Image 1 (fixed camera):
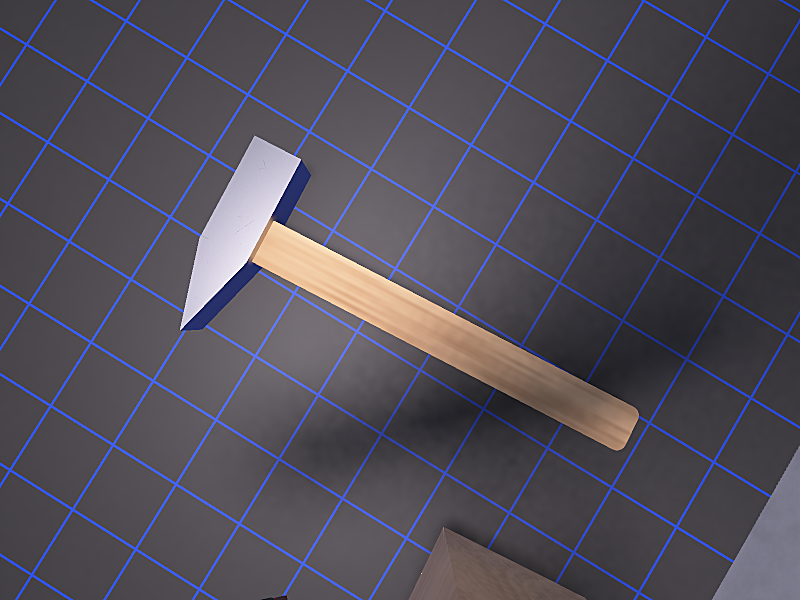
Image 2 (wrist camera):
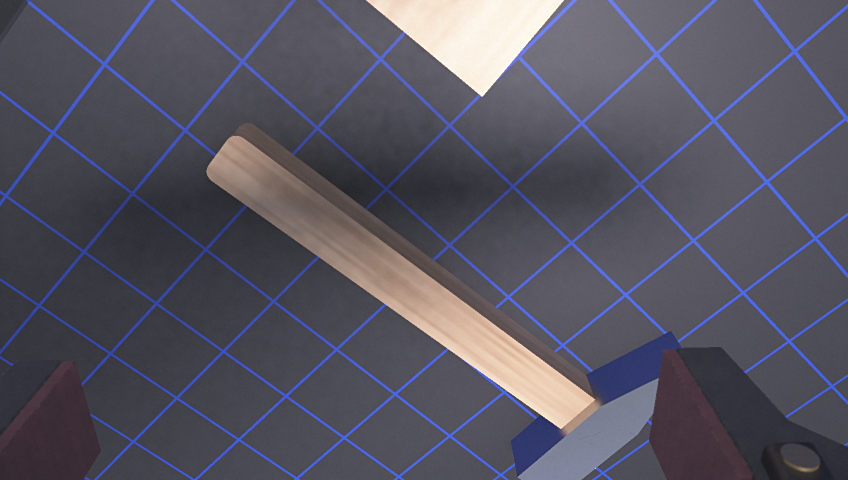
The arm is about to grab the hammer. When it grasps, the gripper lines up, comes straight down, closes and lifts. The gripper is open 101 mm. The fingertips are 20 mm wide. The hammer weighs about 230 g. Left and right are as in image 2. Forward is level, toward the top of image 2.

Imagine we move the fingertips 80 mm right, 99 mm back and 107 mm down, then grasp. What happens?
It's held firmly, and lifts cleanly.

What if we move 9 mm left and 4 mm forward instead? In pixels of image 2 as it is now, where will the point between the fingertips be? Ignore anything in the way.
(318, 381)

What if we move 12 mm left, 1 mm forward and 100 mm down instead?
(354, 194)

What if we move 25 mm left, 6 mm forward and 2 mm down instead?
(230, 365)
